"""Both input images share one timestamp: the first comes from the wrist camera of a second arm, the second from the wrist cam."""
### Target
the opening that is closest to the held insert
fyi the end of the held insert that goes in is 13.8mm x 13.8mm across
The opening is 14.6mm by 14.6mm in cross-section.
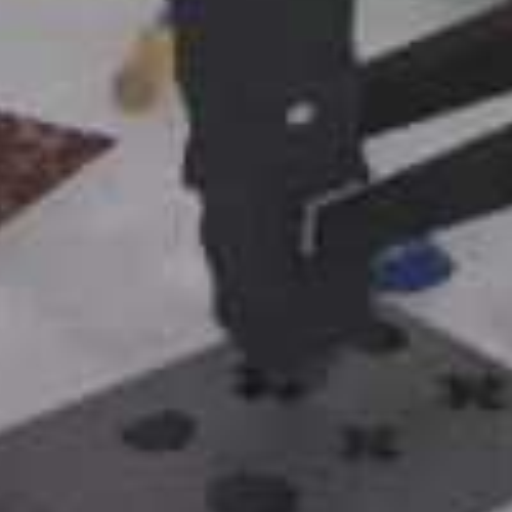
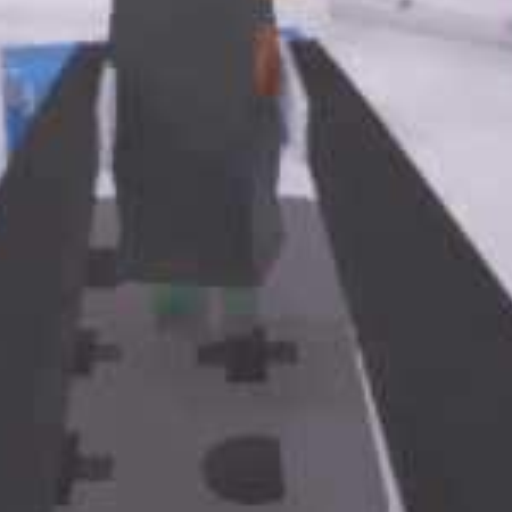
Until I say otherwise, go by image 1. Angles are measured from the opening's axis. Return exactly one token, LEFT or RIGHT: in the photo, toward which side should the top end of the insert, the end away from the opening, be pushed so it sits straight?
RIGHT
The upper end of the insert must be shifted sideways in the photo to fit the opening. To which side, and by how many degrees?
Right, 7°
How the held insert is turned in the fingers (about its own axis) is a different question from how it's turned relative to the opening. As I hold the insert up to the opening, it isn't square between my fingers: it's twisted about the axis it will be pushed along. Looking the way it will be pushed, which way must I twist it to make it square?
Counterclockwise
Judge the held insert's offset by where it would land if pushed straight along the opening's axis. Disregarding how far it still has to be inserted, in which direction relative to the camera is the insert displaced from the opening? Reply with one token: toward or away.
toward
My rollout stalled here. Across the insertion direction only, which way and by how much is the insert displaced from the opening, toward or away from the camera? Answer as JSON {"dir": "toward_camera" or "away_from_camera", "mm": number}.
{"dir": "toward_camera", "mm": 3}
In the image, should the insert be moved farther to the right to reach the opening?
No
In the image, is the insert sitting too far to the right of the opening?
Yes
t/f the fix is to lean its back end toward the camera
false
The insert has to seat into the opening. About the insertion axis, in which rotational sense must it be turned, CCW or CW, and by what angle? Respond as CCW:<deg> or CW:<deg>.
CCW:14
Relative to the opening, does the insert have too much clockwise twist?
Yes.
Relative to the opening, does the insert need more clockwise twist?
No.
